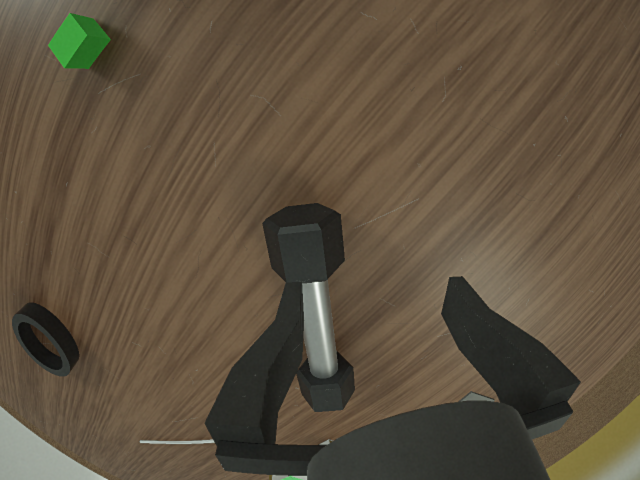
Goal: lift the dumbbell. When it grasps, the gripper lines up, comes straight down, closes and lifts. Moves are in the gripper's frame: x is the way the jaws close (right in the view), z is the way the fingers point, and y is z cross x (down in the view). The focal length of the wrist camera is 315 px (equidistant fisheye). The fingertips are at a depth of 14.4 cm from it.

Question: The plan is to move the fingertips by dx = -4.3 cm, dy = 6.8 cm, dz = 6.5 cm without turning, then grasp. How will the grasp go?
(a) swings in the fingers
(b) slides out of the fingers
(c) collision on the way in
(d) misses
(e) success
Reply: e
